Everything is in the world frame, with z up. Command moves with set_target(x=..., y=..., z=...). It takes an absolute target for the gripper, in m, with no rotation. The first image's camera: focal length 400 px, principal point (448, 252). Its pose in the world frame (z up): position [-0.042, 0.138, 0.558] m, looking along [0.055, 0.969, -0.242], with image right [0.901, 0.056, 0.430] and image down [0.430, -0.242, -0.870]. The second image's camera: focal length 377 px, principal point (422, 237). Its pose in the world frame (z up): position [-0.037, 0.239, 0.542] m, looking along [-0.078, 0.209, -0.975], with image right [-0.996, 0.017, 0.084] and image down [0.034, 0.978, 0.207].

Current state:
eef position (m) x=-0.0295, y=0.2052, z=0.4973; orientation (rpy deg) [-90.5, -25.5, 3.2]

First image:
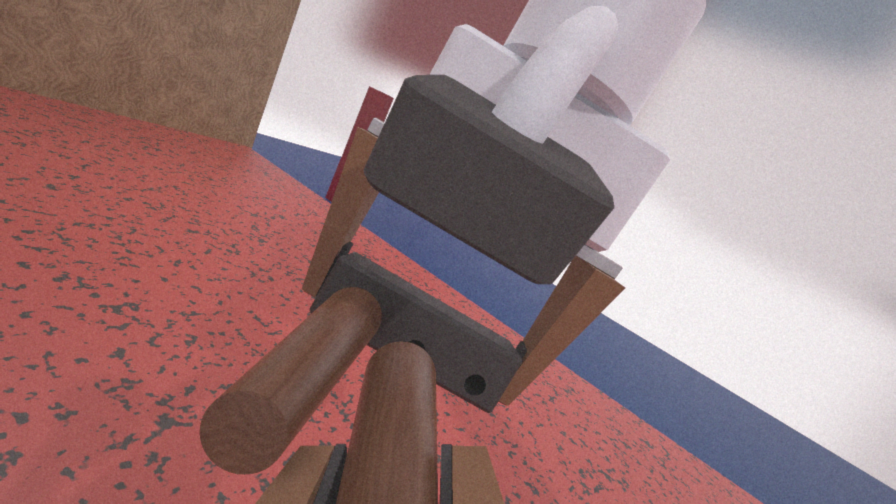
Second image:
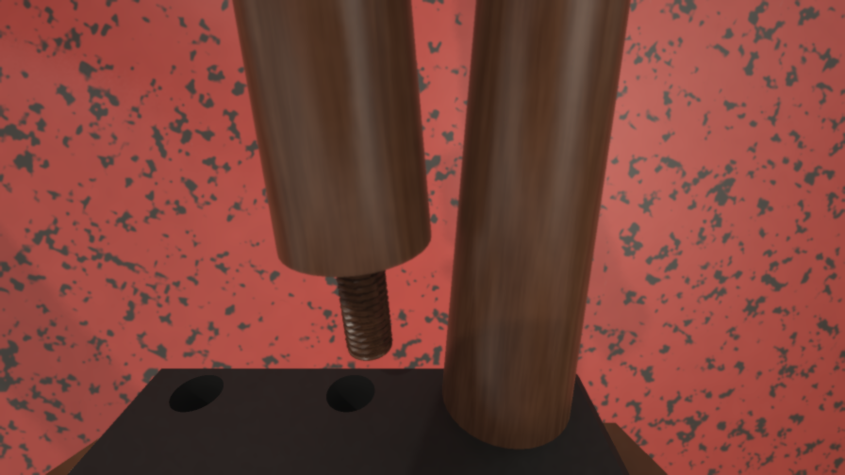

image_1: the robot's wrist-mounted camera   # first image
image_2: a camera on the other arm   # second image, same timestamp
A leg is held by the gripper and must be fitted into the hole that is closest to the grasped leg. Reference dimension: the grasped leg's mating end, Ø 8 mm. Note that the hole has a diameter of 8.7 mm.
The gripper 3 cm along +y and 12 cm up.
set_target(x=-0.0295, y=0.2352, z=0.6173)
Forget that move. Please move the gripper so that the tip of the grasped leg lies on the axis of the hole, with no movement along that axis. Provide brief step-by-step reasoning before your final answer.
Now at x=-0.0295, y=0.2052, z=0.4973
Move by x=0.0041, y=0.0001, z=0.0004
x: -0.0295 + 0.0041 = -0.0254
y: 0.2052 + 0.0001 = 0.2053
z: 0.4973 + 0.0004 = 0.4977
Answer: set_target(x=-0.0254, y=0.2053, z=0.4977)
